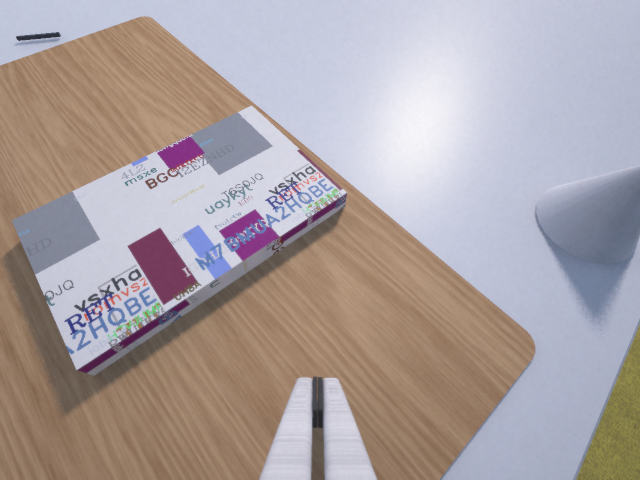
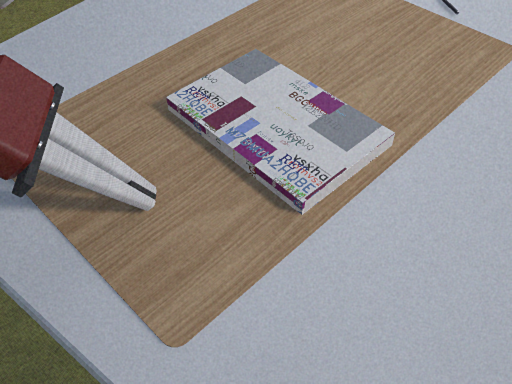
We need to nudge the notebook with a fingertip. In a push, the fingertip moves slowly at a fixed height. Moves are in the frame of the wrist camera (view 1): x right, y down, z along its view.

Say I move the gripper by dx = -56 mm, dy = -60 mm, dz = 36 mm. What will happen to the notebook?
It slides along with almost no turn.
